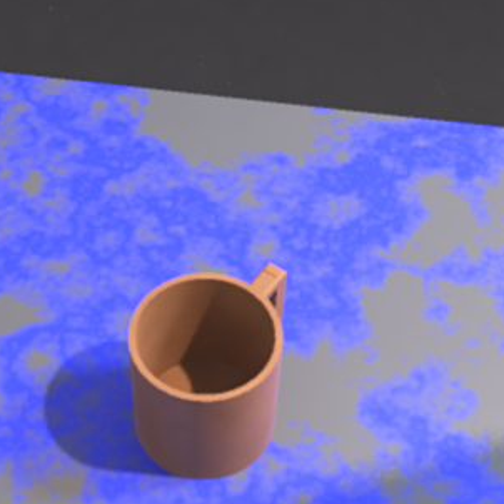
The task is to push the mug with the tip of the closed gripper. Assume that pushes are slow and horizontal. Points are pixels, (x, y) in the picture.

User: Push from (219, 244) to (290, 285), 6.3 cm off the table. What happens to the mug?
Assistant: It slides, and turns clockwise by about 25° (seen from above).
